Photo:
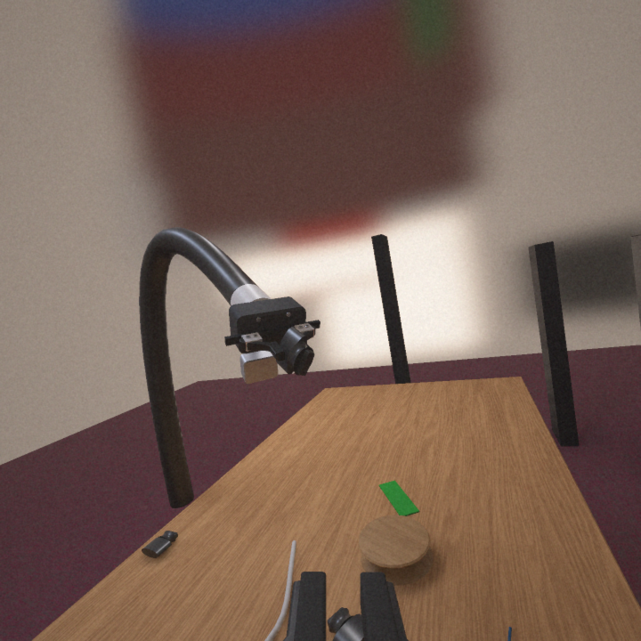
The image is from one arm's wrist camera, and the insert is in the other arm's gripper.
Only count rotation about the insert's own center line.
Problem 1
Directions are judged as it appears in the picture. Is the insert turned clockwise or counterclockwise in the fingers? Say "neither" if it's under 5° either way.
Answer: Clockwise
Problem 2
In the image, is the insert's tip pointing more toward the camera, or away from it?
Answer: Toward
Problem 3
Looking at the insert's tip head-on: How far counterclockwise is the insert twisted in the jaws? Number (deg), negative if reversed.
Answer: -27
